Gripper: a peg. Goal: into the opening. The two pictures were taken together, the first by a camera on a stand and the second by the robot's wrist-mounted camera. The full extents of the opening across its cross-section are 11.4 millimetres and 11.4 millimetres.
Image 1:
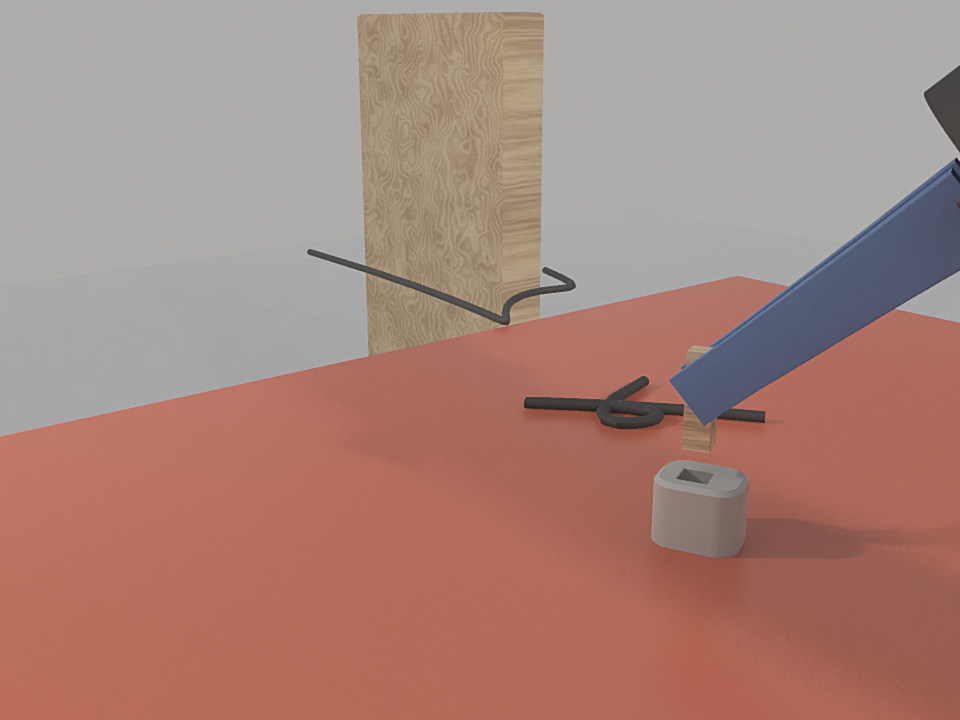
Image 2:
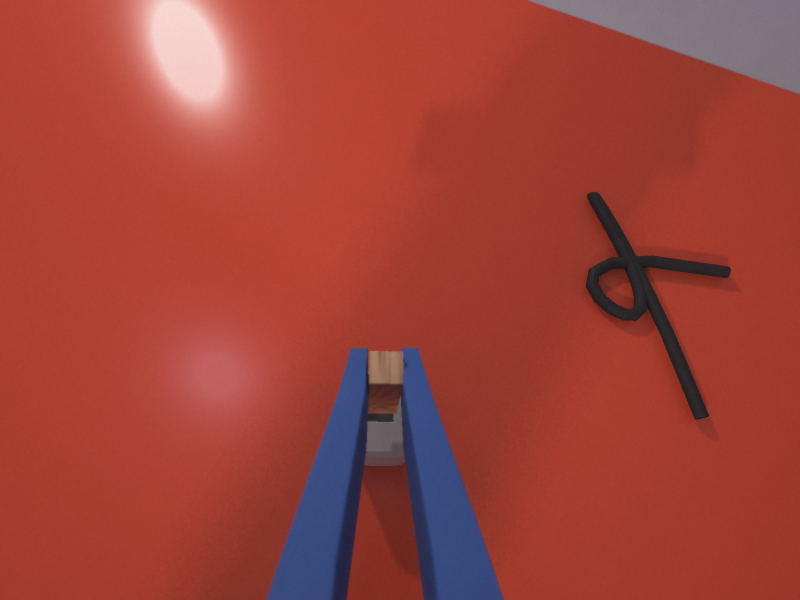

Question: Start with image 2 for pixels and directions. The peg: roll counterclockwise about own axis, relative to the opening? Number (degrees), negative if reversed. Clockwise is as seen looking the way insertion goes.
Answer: 2
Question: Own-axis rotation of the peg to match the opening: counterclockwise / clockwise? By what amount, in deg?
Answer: clockwise, 2°
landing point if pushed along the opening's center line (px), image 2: (382, 406)
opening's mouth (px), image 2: (378, 406)
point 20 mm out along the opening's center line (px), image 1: (698, 424)
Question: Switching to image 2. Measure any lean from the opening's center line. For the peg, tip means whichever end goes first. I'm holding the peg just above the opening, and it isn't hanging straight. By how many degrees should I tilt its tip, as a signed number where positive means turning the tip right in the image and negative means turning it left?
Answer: 2°
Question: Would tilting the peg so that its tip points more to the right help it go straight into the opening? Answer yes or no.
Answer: yes
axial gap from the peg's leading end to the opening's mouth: 11 mm
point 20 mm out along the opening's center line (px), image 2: (378, 392)
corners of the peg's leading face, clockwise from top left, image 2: (368, 385), (395, 385), (396, 413), (367, 413)
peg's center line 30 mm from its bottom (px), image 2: (385, 374)
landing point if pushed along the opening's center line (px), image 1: (697, 474)
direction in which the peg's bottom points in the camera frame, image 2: [-0.08, 0.42, 0.90]
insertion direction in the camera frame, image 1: [0.00, 0.96, 0.29]
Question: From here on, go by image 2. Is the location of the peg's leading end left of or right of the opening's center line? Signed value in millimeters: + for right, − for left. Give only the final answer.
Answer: 1
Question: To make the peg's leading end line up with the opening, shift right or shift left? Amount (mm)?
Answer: left, 1 mm
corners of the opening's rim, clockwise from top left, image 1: (684, 467), (714, 472), (706, 484), (676, 478)
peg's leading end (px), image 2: (382, 399)
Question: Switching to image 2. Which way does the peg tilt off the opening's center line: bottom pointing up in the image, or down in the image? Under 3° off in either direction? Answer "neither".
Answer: neither
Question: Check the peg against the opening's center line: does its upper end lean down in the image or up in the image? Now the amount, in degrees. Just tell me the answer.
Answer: up, 1°
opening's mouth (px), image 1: (695, 475)
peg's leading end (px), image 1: (698, 446)
